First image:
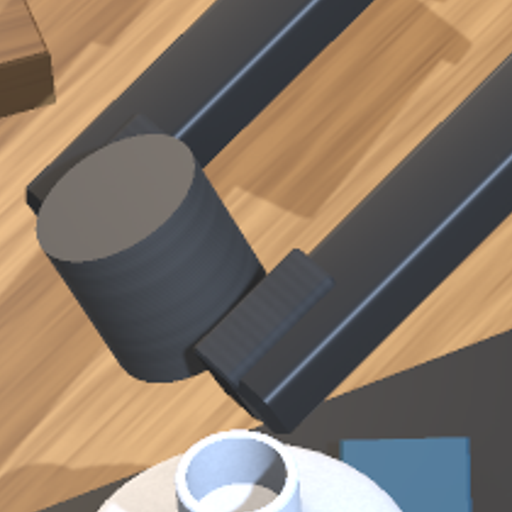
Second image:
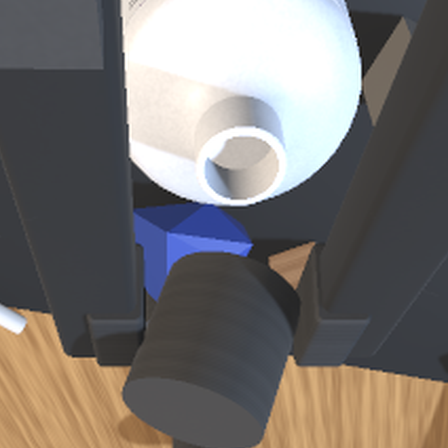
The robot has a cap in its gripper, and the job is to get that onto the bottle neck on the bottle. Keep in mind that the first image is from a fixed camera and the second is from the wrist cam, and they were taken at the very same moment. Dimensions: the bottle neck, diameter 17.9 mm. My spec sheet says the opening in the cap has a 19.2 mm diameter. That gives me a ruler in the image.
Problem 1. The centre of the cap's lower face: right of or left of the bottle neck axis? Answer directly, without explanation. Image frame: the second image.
left
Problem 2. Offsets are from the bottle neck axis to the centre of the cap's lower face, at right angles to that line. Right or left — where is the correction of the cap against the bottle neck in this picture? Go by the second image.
Right
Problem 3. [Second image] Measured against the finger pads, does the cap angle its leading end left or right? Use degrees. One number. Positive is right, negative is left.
19
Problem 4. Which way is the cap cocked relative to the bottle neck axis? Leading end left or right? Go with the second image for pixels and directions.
right
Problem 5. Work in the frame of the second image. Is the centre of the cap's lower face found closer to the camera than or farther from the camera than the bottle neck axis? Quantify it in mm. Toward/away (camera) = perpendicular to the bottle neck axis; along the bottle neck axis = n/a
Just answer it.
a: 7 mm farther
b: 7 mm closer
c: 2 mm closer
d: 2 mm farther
d
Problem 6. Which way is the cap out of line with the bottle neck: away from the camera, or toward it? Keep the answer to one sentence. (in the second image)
It is out of line away from the camera.
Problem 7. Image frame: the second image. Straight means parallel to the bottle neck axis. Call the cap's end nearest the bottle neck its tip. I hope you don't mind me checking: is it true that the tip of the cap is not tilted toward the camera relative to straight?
No
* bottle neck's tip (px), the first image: [236, 475]
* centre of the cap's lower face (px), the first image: [194, 320]
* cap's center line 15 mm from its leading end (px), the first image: [145, 245]
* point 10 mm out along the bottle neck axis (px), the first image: [232, 429]
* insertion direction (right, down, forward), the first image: [0.04, 0.64, 0.77]
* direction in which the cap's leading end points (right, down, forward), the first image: [0.42, 0.65, 0.63]
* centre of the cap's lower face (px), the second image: [234, 294]
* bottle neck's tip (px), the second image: [241, 169]
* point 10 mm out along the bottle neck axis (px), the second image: [244, 201]
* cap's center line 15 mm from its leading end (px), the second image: [208, 367]
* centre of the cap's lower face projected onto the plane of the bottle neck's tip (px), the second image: [224, 180]
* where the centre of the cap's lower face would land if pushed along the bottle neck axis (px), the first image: [209, 472]
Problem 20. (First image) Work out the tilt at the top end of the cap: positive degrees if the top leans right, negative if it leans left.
-22°
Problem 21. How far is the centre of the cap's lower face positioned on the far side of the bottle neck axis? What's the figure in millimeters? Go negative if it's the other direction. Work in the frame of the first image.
1
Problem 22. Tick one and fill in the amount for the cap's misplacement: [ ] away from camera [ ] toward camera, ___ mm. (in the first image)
Away from camera, 1 mm
